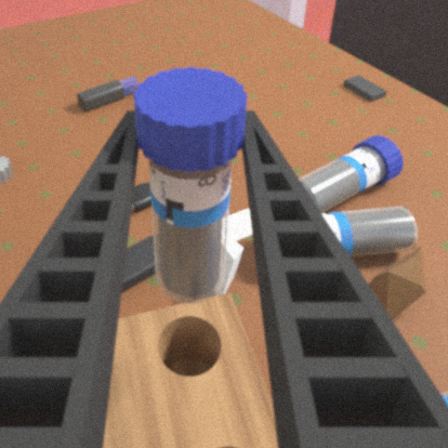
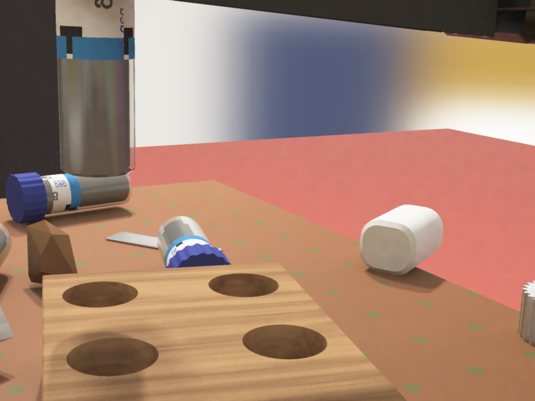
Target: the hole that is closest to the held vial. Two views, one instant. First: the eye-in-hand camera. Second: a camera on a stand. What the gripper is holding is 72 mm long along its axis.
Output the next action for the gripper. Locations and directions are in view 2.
It's lined up and straight, so push it straight in.
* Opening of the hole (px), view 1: [189, 344]
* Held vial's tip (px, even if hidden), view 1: [190, 275]
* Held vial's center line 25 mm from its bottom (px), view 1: [190, 223]
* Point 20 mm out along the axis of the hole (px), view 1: [189, 313]
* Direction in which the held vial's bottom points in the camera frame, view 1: [0.00, 0.83, 0.55]
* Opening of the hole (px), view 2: [100, 293]
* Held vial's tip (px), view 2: [98, 170]
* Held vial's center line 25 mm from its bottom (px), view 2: [97, 91]
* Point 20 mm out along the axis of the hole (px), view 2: [99, 235]
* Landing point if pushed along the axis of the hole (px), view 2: [100, 293]
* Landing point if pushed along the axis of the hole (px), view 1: [190, 345]
